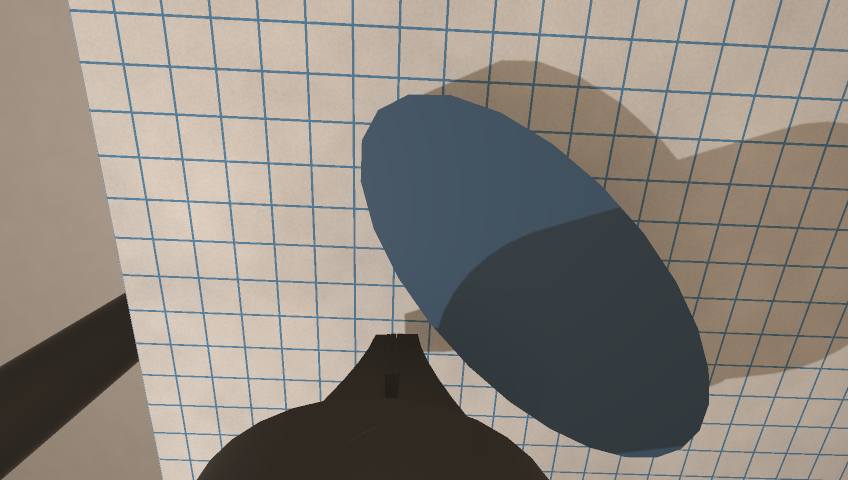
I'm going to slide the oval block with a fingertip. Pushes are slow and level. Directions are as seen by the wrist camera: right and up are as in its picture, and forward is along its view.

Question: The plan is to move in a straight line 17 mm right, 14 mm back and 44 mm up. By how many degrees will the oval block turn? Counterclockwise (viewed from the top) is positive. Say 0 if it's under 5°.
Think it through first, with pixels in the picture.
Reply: The push goes from [397, 352] to [442, 239].
In the picture, it goes mostly up.
The center of mass is at [537, 283]. Projected to the push's height, it's at [534, 278].
The push's line passes left of the center of mass.
Pushing up, left of the center of mass, turns it clockwise.
Answer: -25
